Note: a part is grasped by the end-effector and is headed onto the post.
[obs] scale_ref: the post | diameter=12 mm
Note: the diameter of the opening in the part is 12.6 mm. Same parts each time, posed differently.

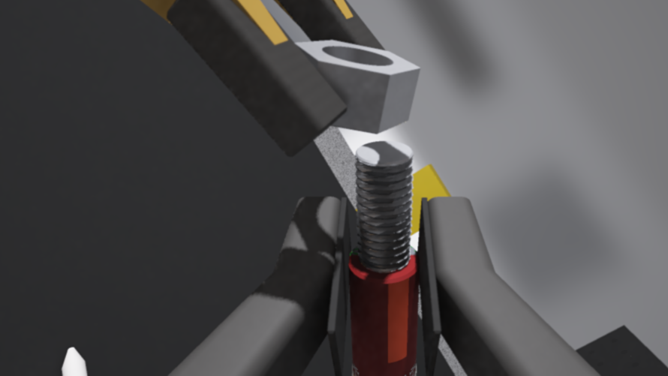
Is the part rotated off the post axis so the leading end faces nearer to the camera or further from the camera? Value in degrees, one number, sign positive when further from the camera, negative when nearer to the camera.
0.6
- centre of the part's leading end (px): (348, 110)

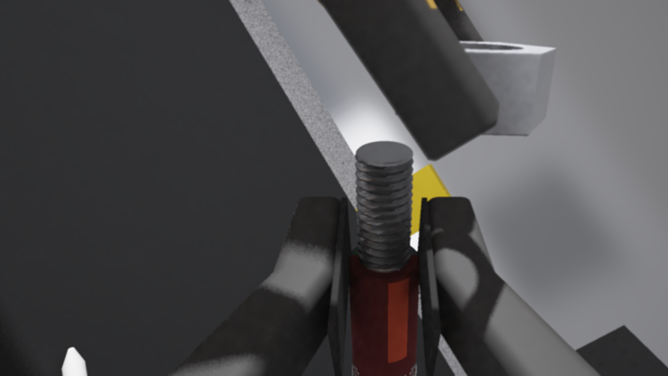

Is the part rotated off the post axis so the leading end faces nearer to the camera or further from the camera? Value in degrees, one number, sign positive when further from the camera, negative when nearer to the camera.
-5.4
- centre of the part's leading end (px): (470, 117)
